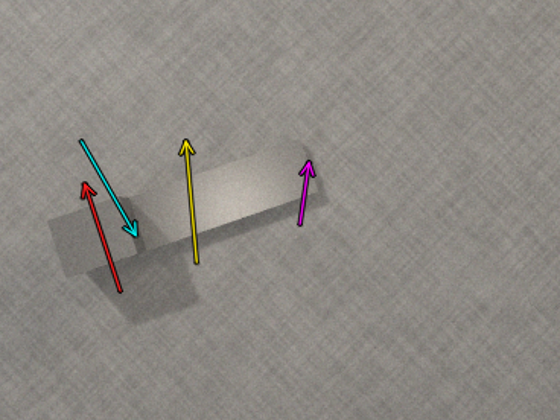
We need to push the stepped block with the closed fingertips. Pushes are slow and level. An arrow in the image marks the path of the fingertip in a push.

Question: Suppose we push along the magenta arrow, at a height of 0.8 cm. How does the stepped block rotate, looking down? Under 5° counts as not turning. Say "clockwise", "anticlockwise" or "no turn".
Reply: anticlockwise

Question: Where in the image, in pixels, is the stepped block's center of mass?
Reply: (148, 220)

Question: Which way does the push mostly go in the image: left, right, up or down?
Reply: up

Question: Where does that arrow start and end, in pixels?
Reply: From (299, 224) to (309, 162)
